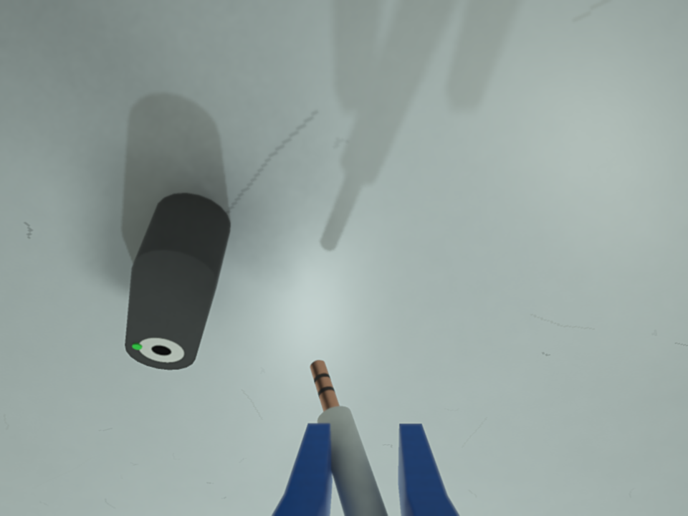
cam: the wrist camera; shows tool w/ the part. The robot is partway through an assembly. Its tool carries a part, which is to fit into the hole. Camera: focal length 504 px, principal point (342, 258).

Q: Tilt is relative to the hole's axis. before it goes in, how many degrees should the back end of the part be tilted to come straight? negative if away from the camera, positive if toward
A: -12.3°
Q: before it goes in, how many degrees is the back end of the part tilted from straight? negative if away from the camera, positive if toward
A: +12.3°
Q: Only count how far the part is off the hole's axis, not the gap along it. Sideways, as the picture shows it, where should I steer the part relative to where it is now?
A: Further left
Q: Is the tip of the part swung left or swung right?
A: It's swung left.
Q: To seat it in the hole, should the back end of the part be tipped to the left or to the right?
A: left
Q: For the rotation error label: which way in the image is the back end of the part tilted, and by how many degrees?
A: Right, 15.1°
